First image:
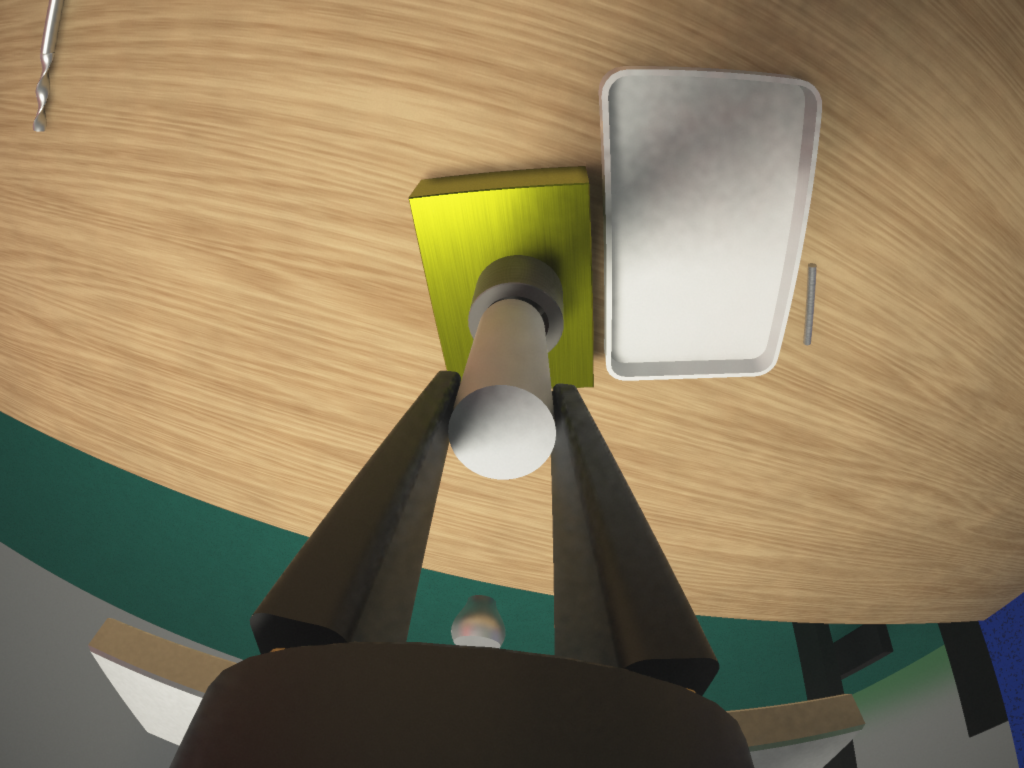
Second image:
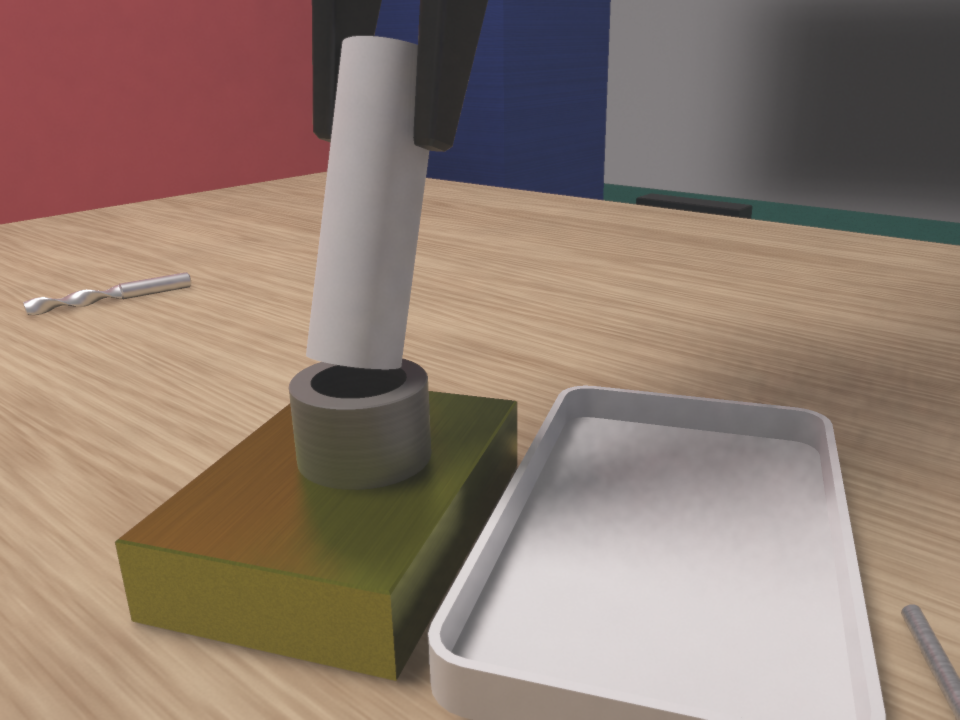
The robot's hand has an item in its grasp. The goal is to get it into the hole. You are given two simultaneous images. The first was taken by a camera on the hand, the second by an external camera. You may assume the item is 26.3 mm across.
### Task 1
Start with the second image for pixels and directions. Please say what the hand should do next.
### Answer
Swing the item's back end 11° to the left and 14° nearer to the camera, pivoting on its tip. Shift the item 0.9 mm to the right and 1.0 mm nearer to the camera. Then guide it straight in.
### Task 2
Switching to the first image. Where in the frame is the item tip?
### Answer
[511, 331]
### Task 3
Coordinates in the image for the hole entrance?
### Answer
[515, 324]
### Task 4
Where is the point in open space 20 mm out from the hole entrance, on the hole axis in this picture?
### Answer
[512, 354]
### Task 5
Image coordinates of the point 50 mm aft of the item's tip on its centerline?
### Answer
[506, 380]
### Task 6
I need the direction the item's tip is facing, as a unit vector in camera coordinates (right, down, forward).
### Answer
[0.03, -0.39, 0.92]
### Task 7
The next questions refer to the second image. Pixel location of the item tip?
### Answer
[354, 360]
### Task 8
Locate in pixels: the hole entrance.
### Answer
[358, 379]
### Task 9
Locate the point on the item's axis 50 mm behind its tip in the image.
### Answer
[376, 178]
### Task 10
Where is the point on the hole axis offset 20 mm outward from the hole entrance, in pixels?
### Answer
[353, 310]
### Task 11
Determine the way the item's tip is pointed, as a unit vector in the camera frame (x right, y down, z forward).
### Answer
[-0.14, 0.98, 0.11]
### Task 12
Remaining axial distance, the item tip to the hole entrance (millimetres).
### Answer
5.2 mm
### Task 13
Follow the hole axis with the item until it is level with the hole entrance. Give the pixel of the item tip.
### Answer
[355, 378]
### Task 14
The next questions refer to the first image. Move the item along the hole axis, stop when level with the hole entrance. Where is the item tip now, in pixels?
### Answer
[512, 323]
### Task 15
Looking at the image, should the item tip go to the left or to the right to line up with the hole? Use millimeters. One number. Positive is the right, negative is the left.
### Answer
1.3
